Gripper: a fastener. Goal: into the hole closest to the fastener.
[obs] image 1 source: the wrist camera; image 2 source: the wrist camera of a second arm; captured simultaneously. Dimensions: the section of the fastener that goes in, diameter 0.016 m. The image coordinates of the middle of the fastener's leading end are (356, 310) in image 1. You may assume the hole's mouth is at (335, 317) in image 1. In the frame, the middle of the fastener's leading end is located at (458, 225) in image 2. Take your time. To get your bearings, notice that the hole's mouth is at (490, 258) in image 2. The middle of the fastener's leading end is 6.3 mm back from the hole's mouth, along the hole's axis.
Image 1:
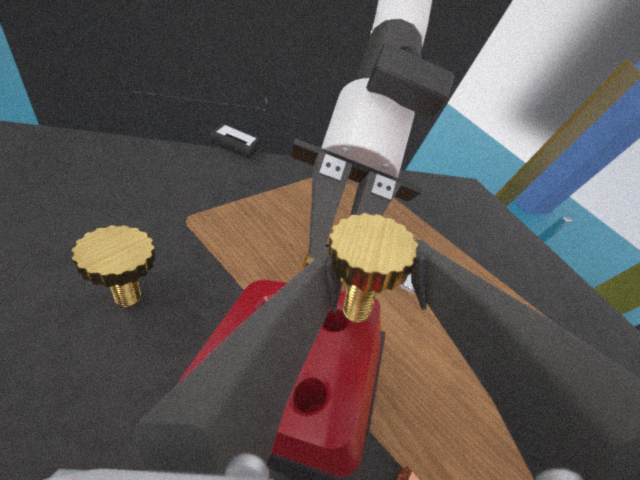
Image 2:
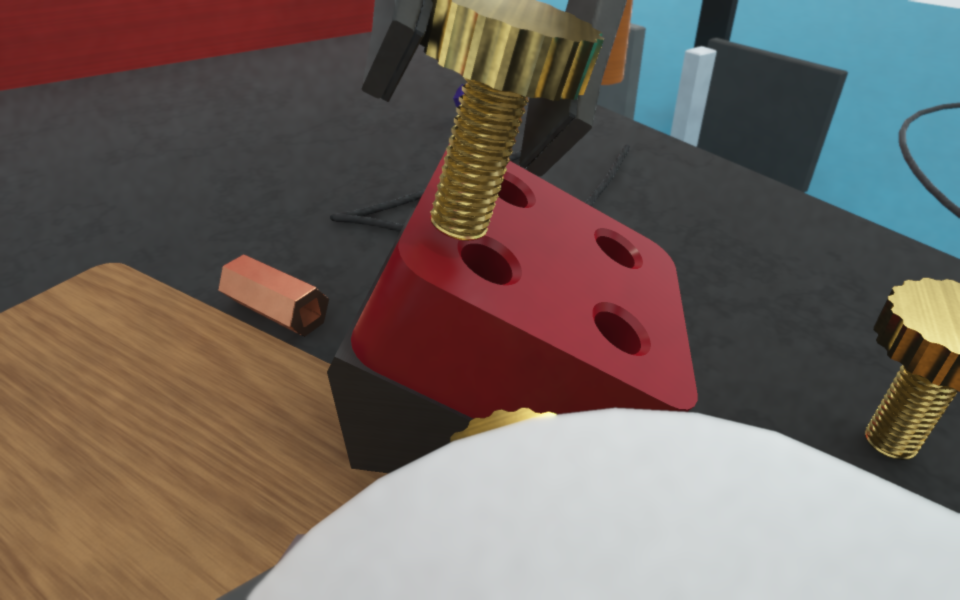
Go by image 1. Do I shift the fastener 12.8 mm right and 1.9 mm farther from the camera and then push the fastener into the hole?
Not yet. That move goes the wrong way. Tilt the fastener's tail end 10° left and 7° farther from the camera, pivoting on its tip. Shift the fastener 12.8 mm left and 1.9 mm farther from the camera. Then guide it straight in.
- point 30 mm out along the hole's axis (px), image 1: (329, 281)
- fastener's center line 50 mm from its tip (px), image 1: (372, 247)
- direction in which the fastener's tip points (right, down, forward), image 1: [-0.07, 0.73, 0.68]
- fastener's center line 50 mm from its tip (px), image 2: (513, 31)
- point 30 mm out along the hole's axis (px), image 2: (545, 174)
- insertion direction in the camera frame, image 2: [-0.45, 0.66, 0.60]
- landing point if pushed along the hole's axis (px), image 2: (448, 242)
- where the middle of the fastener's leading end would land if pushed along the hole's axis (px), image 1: (357, 317)
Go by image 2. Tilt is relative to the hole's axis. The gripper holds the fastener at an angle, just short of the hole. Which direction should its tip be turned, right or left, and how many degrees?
Left, 13 degrees
